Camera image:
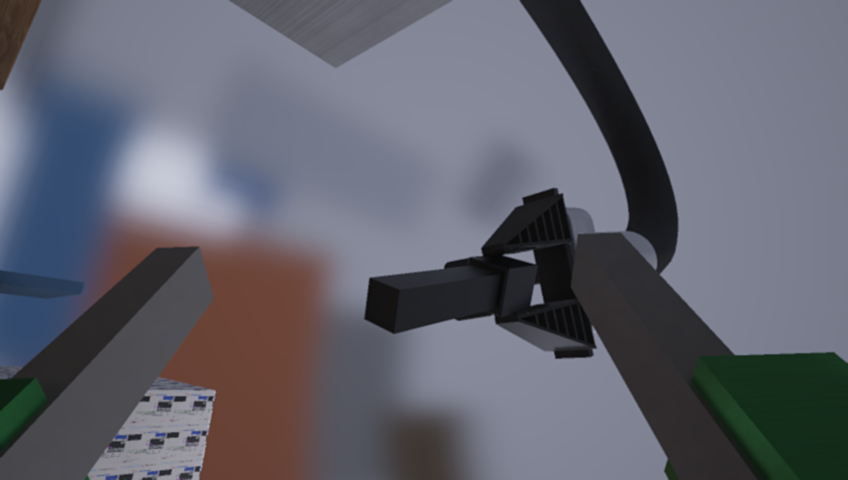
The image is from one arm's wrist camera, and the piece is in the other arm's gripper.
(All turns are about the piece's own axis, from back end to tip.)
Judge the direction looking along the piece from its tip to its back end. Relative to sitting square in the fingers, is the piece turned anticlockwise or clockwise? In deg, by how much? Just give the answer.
clockwise, 24°

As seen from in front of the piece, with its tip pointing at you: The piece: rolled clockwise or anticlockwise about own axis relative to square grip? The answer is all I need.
clockwise

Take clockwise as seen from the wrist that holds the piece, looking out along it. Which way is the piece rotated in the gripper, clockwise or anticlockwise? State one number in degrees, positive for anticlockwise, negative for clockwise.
24
